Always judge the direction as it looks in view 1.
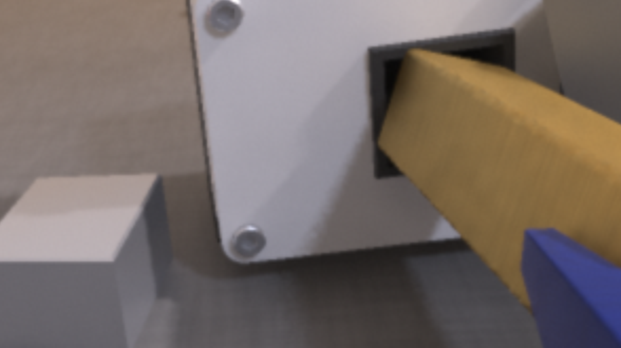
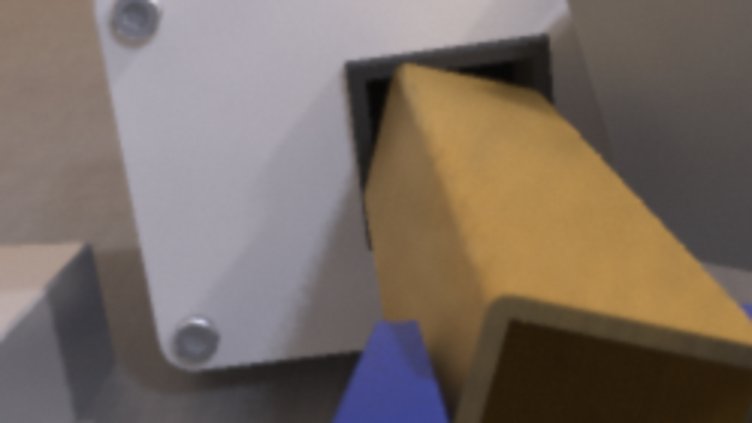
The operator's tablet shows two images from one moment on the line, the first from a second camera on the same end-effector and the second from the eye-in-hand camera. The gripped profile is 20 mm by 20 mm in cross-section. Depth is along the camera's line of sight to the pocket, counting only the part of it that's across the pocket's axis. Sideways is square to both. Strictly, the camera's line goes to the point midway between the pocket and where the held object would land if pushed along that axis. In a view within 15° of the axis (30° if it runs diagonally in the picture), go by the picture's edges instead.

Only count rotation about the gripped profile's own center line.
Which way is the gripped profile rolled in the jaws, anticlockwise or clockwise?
Clockwise

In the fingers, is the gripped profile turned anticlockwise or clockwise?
Clockwise
